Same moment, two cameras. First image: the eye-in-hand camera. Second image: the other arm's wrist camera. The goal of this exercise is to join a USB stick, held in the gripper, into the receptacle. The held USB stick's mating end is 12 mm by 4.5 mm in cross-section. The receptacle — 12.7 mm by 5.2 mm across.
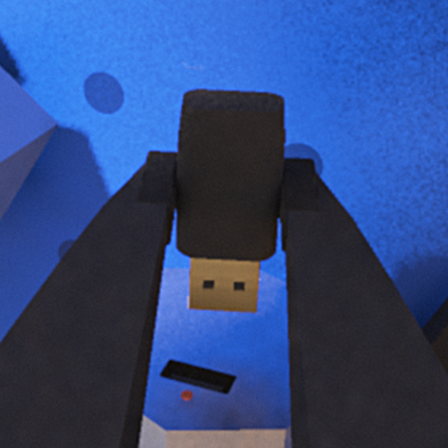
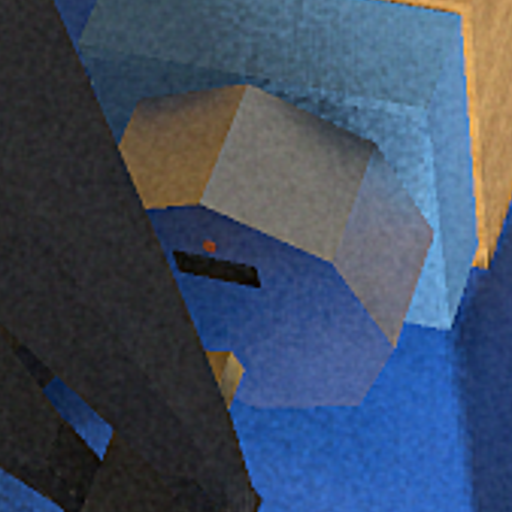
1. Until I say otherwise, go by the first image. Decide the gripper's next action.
Roll the USB stick 17° clockwise, as seen from its tail end. Move the USB stick 3.8 mm to the left and 9.0 mm nearer to the camera. Then slide it straight in.
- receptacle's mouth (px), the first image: (198, 376)
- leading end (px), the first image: (222, 304)
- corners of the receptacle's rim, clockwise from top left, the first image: (169, 358), (237, 376), (228, 394), (158, 376)
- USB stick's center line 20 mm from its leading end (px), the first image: (228, 206)
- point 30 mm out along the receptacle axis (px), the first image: (203, 228)
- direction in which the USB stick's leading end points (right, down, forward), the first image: [-0.03, 0.87, 0.49]
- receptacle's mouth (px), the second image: (216, 269)
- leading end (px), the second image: (203, 358)
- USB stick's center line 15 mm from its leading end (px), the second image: (169, 445)
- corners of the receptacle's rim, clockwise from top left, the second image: (171, 249), (256, 266), (261, 288), (178, 271)
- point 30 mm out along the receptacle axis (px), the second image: (146, 446)
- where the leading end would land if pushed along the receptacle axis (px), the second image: (223, 308)
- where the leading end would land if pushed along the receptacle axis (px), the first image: (220, 344)
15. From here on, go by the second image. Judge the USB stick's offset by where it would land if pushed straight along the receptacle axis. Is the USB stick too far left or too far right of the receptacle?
right
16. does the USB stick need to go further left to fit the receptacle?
yes
